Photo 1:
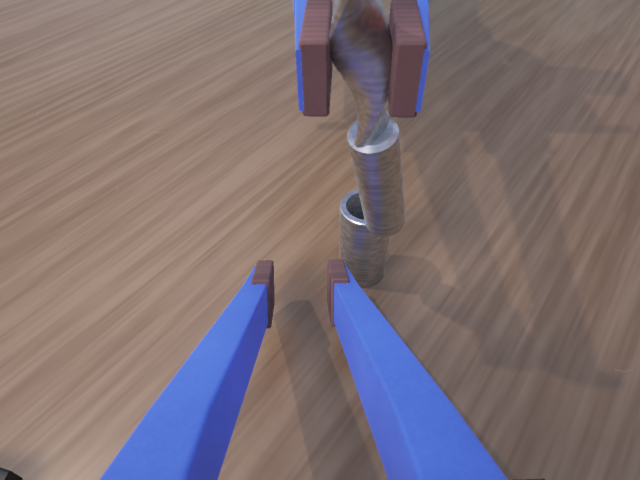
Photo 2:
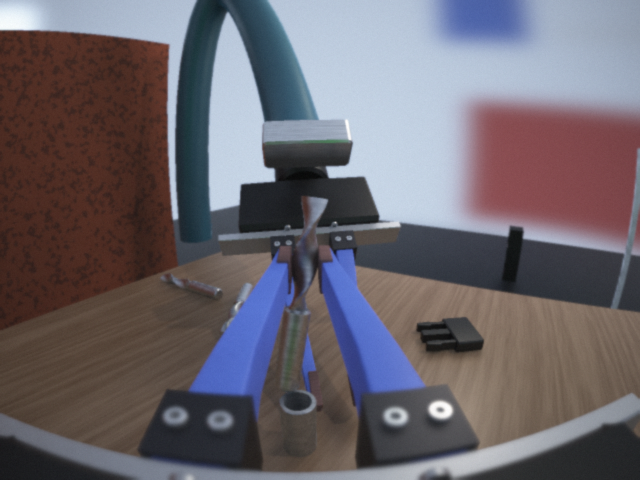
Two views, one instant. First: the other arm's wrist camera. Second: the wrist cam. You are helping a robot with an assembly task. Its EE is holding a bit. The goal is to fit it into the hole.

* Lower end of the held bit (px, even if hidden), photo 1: (385, 221)
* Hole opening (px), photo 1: (366, 205)
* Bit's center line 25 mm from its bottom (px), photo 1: (378, 172)
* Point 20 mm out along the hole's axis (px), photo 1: (370, 156)
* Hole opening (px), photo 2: (297, 401)
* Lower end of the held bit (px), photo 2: (286, 387)
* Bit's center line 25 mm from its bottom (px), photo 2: (292, 341)
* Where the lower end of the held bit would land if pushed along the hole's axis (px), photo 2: (286, 389)
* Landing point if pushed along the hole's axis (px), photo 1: (384, 225)

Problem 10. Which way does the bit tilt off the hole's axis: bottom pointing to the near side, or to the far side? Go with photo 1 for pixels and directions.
Far side

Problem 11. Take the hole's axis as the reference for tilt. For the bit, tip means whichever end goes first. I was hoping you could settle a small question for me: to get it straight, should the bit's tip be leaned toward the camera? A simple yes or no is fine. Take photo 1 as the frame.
Yes

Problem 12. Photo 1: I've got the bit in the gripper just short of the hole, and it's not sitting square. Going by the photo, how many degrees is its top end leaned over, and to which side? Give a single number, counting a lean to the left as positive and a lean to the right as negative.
8°

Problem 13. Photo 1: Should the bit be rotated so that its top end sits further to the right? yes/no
yes

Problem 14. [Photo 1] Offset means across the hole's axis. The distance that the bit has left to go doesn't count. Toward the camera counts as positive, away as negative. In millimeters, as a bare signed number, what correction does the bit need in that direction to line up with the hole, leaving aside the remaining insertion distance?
-8.3
